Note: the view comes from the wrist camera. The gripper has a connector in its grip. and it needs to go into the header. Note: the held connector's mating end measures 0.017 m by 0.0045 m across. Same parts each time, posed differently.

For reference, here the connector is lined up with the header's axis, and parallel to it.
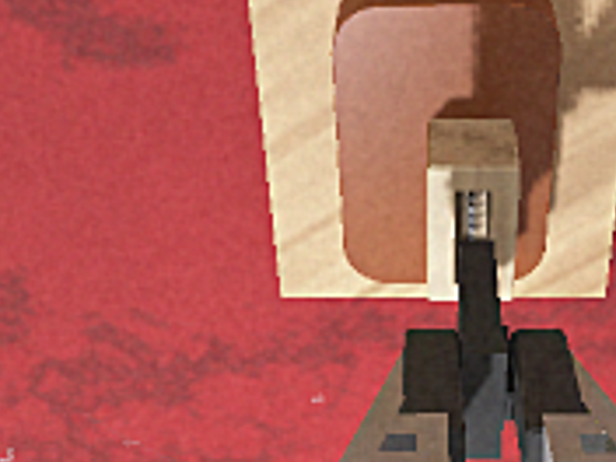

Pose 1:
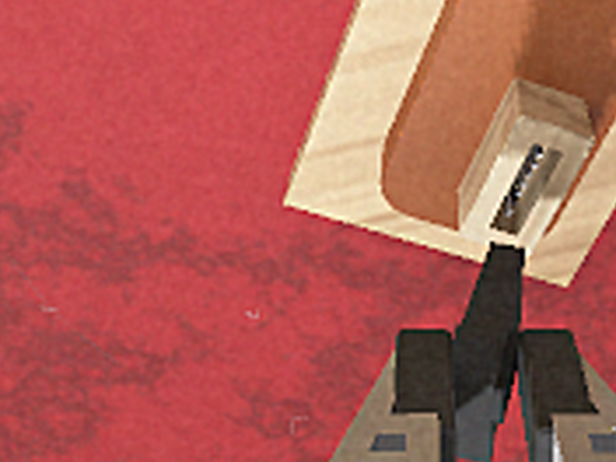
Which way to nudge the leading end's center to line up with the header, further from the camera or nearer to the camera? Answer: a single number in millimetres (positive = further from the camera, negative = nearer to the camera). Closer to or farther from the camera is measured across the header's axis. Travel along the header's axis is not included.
2.0

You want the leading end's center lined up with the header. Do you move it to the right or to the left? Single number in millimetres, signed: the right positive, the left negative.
4.5

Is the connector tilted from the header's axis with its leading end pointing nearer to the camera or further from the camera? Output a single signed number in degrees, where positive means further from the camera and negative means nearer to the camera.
6.4
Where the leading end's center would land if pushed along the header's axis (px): (494, 184)
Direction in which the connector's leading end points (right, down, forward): [0.29, -0.41, 0.87]

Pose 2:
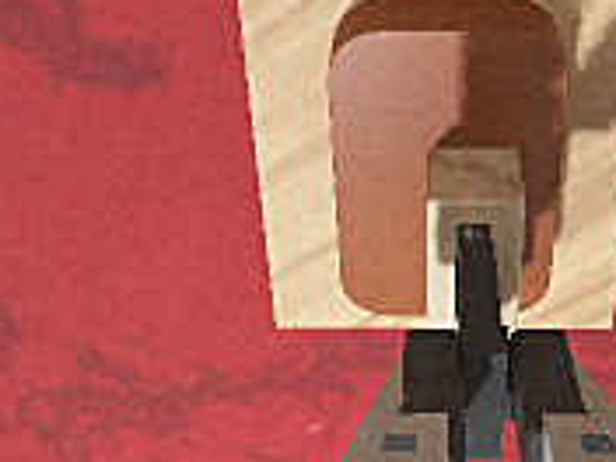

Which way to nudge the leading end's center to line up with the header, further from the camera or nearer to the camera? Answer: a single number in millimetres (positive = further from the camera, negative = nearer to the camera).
0.0

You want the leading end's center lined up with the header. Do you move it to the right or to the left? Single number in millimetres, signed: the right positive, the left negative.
0.0

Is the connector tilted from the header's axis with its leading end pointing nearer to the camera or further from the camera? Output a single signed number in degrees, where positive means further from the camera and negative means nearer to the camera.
-0.1
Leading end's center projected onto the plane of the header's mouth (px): (474, 273)
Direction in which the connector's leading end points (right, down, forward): [0.01, -0.51, 0.86]

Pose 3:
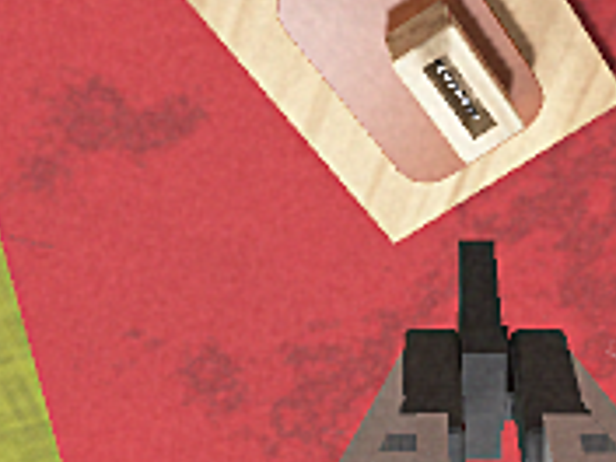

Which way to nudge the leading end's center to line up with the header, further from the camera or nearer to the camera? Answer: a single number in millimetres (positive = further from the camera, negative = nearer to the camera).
-2.3

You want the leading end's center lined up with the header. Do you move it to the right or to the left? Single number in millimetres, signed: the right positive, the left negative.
7.5

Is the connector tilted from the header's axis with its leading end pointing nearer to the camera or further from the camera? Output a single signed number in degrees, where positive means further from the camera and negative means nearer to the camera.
-3.0
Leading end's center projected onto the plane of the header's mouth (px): (423, 123)
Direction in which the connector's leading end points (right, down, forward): [0.01, -0.51, 0.86]

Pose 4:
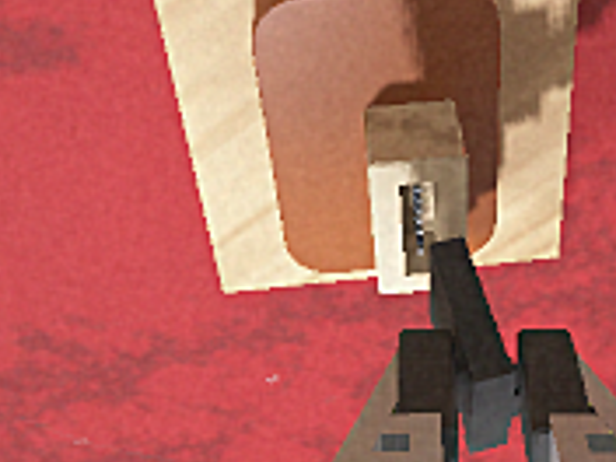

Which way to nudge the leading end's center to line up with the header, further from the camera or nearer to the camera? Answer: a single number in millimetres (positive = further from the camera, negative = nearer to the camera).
-3.4

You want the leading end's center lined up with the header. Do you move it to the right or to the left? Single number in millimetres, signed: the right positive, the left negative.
-2.2

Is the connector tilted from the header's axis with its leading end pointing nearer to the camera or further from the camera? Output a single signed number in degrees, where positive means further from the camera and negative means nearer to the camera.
-8.5
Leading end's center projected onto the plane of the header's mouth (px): (440, 245)
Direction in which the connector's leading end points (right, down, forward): [-0.26, -0.67, 0.70]

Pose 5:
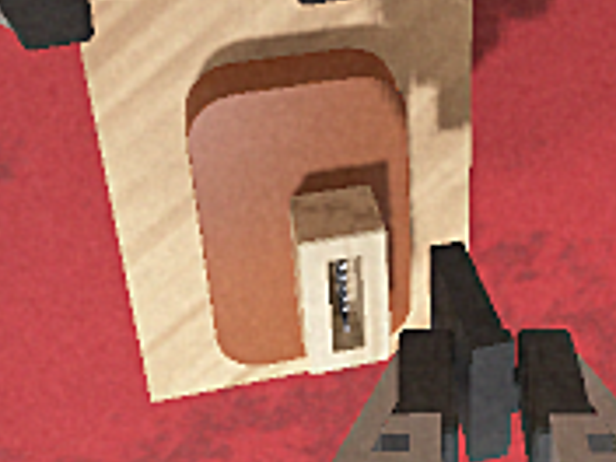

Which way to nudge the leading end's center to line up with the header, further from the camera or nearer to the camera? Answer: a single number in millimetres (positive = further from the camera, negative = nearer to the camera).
7.5

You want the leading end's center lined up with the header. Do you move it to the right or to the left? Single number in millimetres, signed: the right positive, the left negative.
-13.4

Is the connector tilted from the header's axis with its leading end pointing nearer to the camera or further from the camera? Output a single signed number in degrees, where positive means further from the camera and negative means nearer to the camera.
0.0
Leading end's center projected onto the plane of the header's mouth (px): (422, 236)
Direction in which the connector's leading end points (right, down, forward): [-0.25, -0.44, 0.86]

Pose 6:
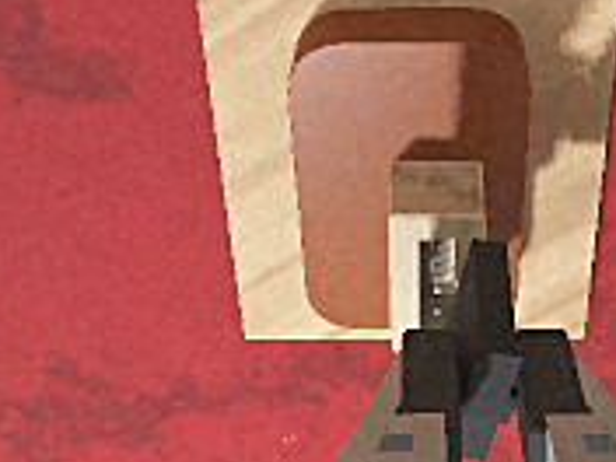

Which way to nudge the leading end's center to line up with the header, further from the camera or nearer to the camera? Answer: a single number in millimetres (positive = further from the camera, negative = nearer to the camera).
0.4

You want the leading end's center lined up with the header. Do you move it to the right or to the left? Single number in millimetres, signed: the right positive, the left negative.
-5.0

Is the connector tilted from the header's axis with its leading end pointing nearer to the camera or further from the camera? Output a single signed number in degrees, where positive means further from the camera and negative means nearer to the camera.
0.0
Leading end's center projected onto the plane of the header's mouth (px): (474, 285)
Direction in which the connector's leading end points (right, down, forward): [0.01, -0.51, 0.86]

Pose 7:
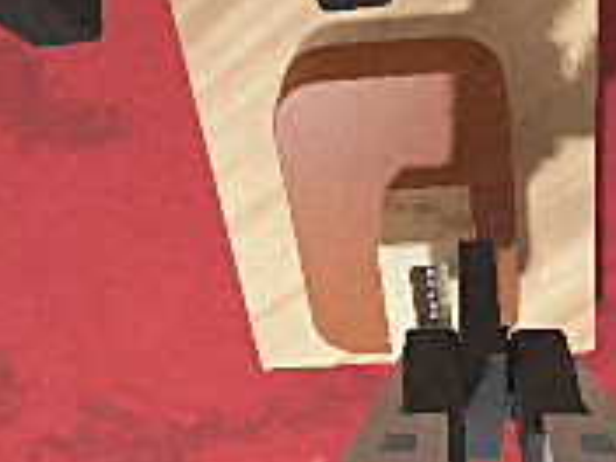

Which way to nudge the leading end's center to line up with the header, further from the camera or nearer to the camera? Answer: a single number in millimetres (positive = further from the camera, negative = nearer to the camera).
5.0

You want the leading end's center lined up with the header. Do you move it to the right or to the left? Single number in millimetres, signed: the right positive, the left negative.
-5.8

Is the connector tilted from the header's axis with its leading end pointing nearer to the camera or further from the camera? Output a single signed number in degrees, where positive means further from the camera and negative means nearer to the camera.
0.3
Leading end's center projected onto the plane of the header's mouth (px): (475, 285)
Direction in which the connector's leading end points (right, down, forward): [0.01, -0.51, 0.86]
